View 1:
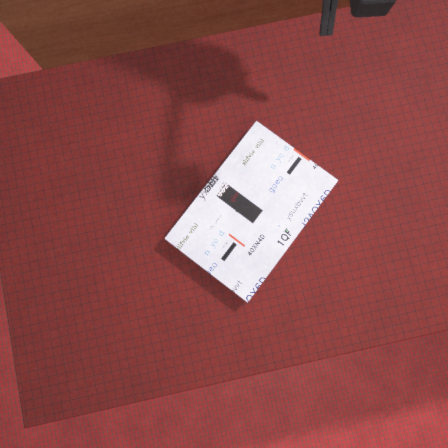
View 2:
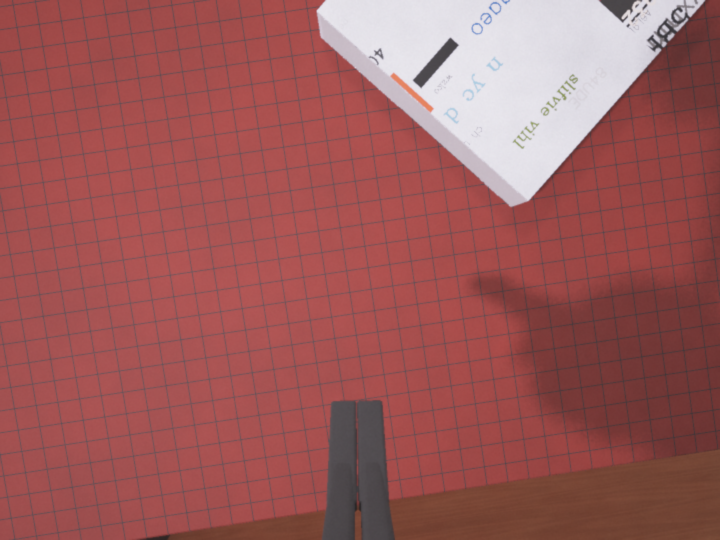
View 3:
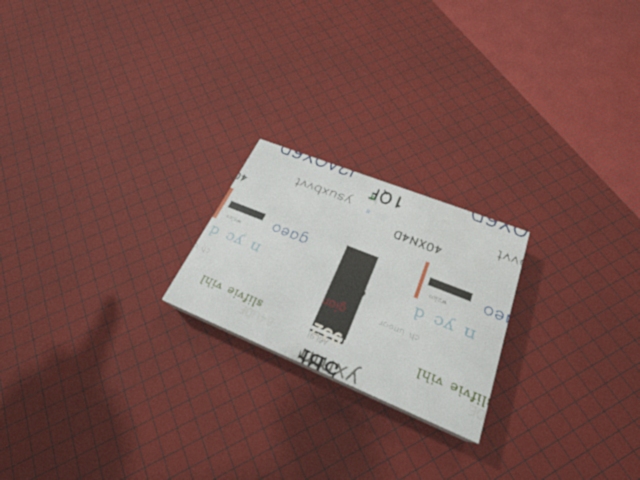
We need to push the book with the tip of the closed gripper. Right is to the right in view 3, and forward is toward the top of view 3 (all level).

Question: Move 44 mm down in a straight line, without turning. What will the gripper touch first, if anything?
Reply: Nothing
